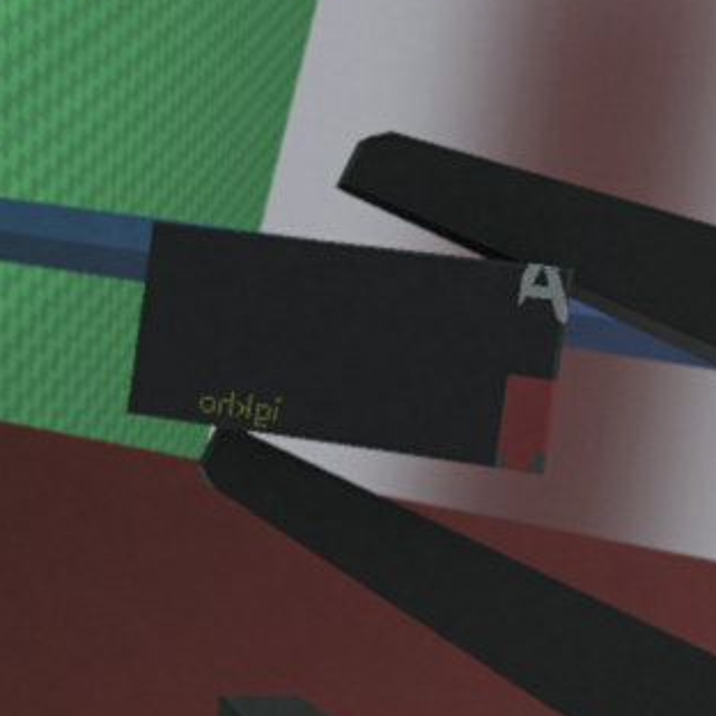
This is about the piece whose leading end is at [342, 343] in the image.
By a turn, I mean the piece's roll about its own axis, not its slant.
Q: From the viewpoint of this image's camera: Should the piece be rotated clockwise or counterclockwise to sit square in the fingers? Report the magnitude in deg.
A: 18° clockwise
